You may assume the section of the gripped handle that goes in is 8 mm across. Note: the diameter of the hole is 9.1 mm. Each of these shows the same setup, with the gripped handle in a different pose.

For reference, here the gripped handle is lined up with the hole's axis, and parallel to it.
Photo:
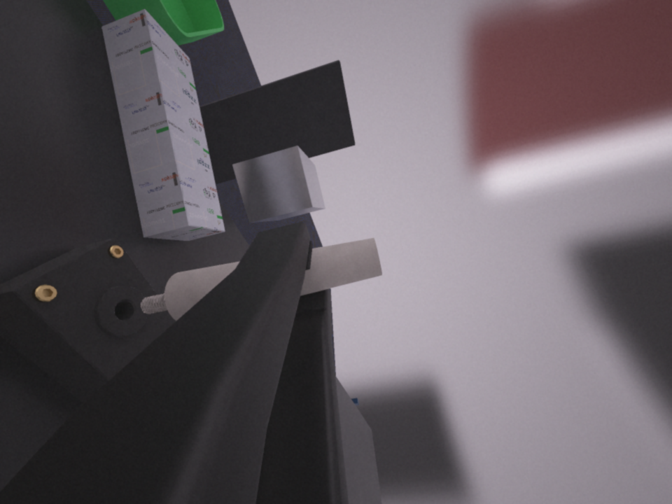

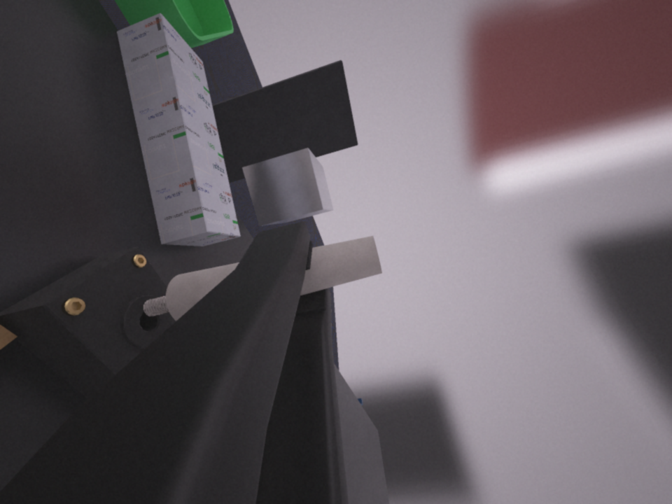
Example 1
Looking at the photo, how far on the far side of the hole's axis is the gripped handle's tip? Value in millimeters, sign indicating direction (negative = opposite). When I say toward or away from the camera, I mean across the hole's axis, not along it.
1.1
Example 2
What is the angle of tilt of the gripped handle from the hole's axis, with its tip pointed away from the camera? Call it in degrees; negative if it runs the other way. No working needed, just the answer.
0.5
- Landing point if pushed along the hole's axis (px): (150, 308)
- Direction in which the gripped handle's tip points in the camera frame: [-0.96, 0.23, 0.16]

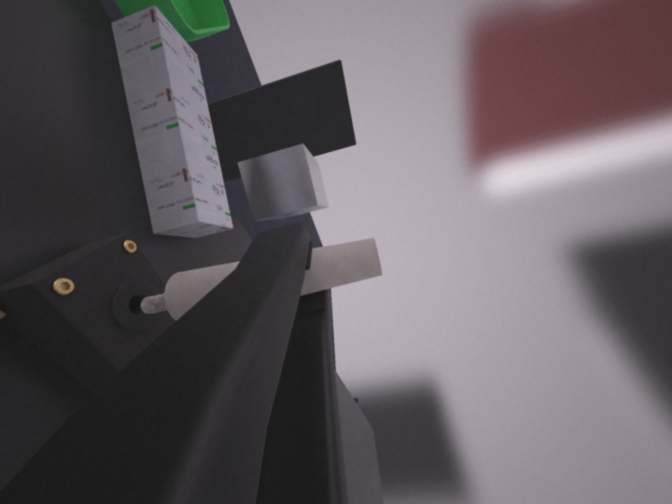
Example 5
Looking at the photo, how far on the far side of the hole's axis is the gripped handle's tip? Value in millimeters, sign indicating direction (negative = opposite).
-0.9
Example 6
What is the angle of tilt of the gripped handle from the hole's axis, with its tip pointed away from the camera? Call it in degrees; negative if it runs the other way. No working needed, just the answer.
0.0
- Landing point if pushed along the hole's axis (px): (138, 307)
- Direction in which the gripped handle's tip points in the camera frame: [-0.97, 0.21, 0.14]

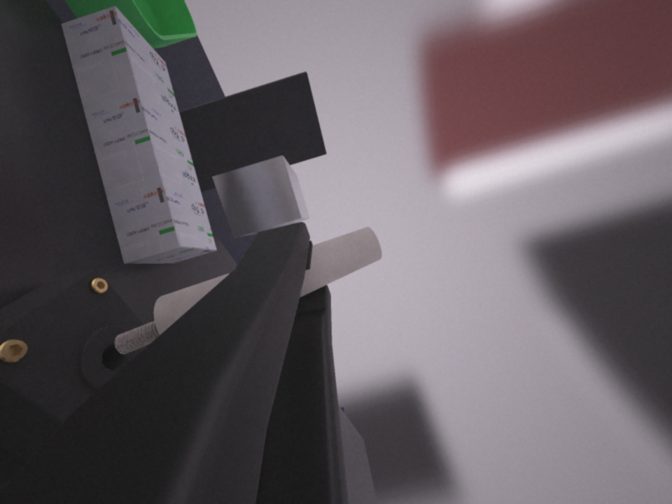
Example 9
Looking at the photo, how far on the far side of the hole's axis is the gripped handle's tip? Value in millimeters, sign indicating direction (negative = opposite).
-0.7
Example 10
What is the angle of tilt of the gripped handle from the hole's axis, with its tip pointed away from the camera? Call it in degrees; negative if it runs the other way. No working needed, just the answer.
-8.9
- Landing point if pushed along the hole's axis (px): (112, 347)
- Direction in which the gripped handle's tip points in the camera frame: [-0.92, 0.37, -0.13]

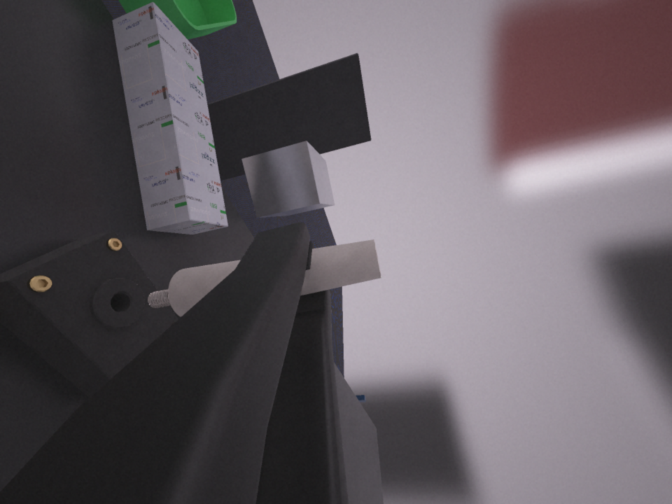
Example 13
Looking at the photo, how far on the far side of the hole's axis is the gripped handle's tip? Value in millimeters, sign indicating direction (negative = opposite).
3.5
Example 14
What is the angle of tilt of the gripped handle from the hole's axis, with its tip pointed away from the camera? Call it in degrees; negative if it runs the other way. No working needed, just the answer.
0.5
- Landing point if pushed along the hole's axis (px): (129, 304)
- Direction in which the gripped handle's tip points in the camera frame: [-0.96, 0.19, 0.20]

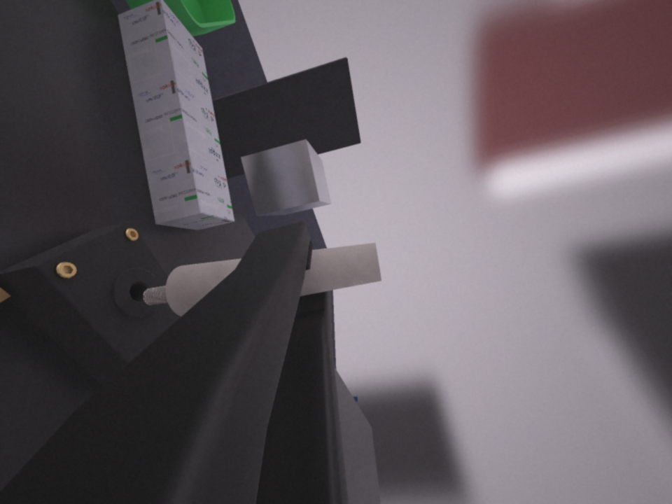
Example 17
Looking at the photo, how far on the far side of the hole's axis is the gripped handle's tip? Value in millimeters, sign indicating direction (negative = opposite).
-0.8
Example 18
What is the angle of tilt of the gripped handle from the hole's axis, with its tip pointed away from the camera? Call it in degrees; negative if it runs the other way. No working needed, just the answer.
1.1
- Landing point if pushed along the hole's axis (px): (140, 298)
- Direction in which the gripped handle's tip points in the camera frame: [-0.97, 0.16, 0.17]

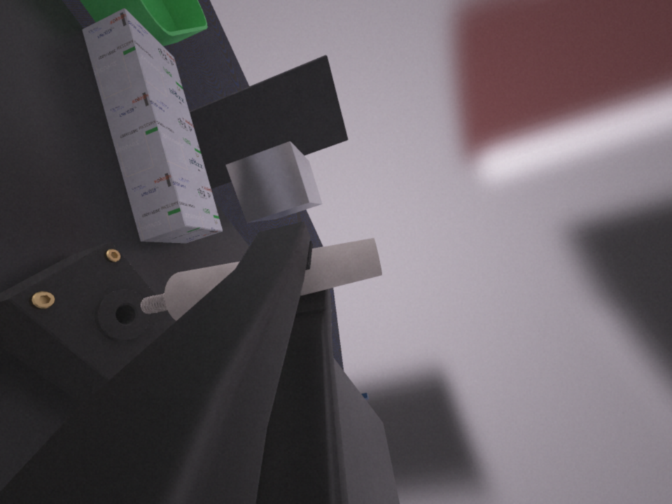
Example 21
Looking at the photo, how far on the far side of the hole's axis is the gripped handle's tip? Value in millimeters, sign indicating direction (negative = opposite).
1.6
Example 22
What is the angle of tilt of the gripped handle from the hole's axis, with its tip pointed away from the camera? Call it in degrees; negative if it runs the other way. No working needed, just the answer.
-0.1
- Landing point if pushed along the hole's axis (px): (129, 310)
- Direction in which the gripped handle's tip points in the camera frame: [-0.97, 0.21, 0.14]

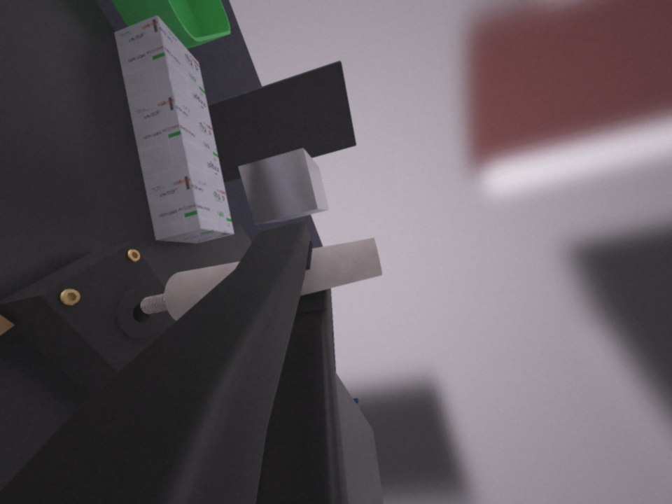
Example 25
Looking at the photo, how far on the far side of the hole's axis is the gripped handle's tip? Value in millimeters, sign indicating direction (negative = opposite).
-3.2
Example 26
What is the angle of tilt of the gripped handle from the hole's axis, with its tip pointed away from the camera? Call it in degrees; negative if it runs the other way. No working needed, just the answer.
0.0
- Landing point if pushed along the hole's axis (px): (135, 308)
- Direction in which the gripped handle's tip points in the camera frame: [-0.97, 0.21, 0.14]
